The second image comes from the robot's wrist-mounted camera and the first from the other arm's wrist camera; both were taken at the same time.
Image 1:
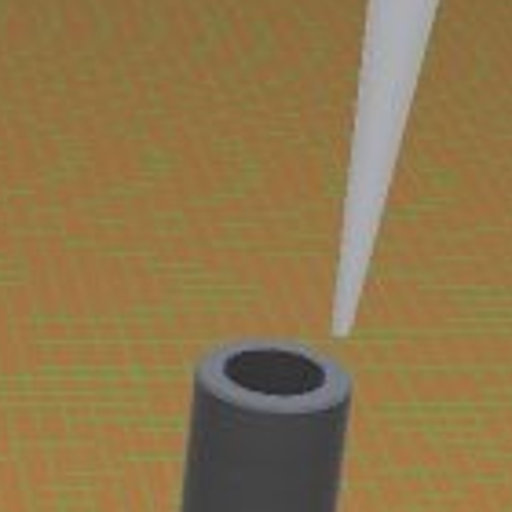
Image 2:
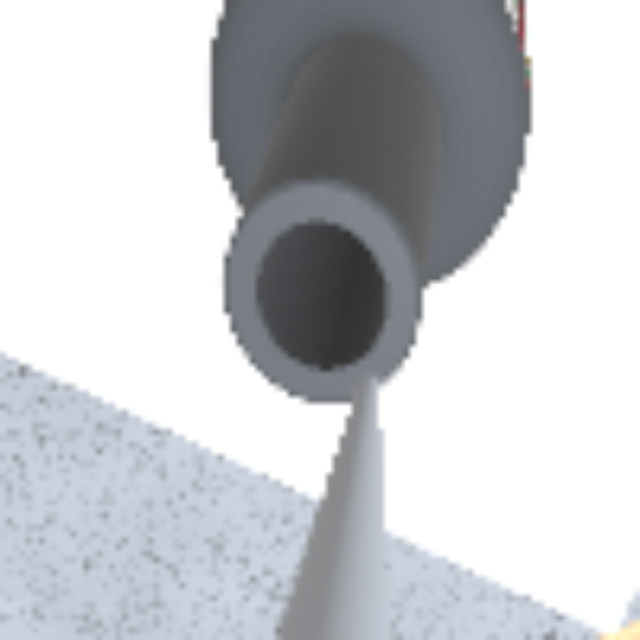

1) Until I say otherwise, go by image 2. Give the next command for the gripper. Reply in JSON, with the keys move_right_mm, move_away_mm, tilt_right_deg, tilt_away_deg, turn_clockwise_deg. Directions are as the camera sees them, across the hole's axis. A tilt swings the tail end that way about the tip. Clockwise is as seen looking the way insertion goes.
{"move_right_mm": -4.6, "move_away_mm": -3.4, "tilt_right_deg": -1, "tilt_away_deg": -3, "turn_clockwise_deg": 0}

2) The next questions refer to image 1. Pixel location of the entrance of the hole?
(274, 372)

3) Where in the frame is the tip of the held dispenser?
(340, 332)

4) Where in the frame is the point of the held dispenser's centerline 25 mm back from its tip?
(386, 85)

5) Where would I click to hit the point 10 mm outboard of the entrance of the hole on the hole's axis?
(286, 274)

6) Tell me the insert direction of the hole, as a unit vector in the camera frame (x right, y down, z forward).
[-0.14, 0.92, 0.36]

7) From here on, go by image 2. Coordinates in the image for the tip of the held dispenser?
(369, 385)

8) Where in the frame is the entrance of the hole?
(322, 297)

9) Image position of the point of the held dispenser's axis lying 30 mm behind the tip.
(343, 577)

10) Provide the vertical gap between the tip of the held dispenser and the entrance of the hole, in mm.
4 mm

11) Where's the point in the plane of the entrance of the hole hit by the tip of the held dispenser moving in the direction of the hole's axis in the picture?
(372, 366)

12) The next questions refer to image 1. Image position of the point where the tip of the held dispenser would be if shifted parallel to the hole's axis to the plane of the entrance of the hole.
(335, 373)
